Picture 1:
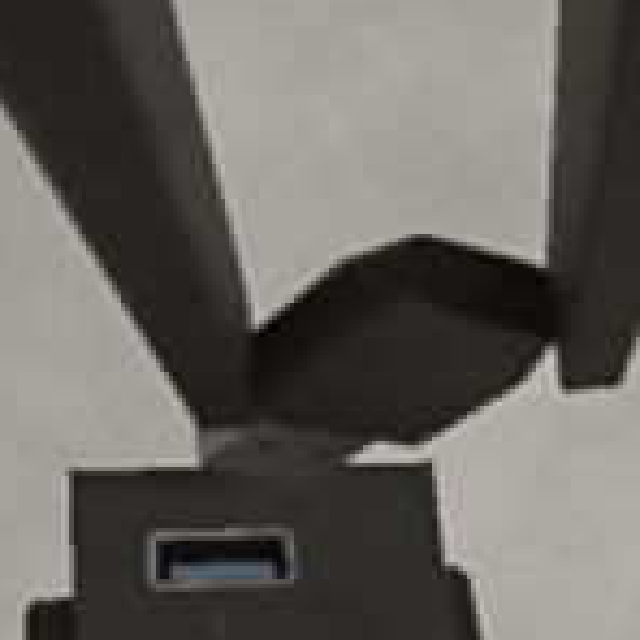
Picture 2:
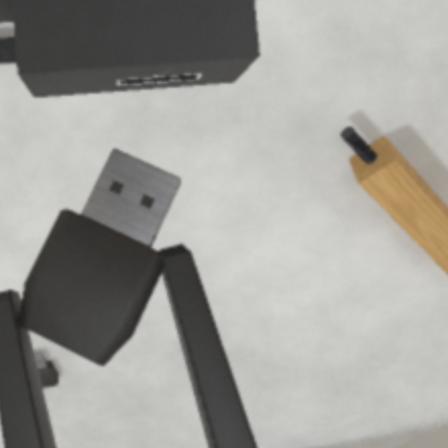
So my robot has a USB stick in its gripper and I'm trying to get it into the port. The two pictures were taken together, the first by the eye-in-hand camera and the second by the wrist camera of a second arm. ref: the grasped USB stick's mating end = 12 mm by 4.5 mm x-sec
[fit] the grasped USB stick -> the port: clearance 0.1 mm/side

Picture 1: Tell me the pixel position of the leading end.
(254,450)

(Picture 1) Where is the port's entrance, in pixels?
(222,558)

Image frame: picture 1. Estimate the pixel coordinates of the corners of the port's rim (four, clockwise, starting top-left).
(153,538), (286,534), (290,579), (156,583)

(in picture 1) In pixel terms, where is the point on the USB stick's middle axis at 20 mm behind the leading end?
(395,352)

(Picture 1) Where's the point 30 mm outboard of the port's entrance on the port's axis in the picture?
(227,362)

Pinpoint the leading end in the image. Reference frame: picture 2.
(147,165)

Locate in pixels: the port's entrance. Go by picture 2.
(158,79)

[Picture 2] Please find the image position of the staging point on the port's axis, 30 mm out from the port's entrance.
(174,271)

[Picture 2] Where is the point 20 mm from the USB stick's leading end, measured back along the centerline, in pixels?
(92,279)

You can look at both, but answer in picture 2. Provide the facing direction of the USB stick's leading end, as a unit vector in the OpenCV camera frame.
[0.43, -0.88, 0.20]

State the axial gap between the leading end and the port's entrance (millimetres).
13.2

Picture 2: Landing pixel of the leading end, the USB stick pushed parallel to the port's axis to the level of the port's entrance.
(141,83)

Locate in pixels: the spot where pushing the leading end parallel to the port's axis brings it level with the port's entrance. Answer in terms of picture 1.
(249,529)

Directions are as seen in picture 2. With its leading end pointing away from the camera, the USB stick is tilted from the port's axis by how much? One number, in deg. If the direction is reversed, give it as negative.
10

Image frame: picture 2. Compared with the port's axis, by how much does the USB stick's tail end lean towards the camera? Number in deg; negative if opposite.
10

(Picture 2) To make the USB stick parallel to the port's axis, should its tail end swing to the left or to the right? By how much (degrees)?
30 degrees right

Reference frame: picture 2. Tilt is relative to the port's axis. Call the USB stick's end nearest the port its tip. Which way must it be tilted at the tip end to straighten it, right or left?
left

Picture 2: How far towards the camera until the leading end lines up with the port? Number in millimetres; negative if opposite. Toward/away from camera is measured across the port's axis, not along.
2.8

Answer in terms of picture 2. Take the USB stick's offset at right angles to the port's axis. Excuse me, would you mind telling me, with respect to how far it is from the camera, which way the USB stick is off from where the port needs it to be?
Too far from the camera

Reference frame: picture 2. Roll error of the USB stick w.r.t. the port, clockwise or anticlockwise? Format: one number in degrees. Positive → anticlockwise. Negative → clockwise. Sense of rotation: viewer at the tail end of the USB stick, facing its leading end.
6

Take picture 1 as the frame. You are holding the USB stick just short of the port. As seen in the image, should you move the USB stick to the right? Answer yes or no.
No

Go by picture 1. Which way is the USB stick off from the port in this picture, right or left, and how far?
Right, 2.4 mm
